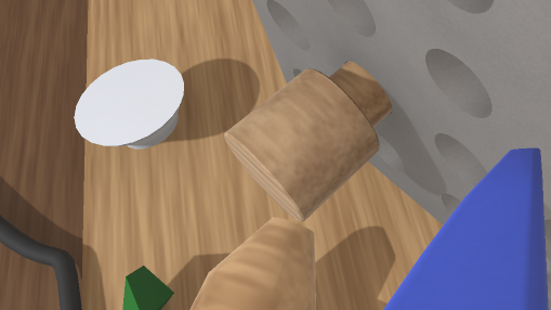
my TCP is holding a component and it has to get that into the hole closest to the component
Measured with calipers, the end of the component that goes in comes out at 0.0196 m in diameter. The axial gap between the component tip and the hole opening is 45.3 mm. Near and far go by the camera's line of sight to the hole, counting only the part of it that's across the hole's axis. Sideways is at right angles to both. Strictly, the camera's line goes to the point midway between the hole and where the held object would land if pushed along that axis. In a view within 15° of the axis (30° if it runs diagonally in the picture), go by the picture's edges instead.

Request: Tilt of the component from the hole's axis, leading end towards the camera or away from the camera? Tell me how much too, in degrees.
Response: 4° away
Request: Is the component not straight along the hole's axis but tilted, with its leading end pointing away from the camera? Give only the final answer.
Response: Yes
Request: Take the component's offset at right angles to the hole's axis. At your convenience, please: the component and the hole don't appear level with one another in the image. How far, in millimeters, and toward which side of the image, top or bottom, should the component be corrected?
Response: Toward the bottom, 2.1 mm
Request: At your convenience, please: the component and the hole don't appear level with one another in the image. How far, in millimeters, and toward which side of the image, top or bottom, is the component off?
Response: Toward the top, 2.1 mm
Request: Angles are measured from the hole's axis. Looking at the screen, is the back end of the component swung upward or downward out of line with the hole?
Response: downward
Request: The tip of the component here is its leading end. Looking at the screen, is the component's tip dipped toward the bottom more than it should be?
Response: No
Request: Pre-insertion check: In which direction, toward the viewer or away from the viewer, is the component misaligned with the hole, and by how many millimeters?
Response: Toward the viewer, 4.0 mm
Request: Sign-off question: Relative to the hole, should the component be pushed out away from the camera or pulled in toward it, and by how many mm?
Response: Out away from the camera, 4.0 mm
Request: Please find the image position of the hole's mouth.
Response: (457, 84)
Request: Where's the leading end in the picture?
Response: (293, 226)
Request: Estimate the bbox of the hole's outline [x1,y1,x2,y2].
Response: [425, 48, 491, 118]
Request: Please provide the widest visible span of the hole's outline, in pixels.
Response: 89
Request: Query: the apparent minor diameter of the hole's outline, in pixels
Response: 36
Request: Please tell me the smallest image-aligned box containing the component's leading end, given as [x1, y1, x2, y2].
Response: [272, 217, 314, 234]
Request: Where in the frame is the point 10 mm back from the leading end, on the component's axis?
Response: (267, 282)
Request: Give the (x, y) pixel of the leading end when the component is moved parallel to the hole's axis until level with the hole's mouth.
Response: (456, 72)
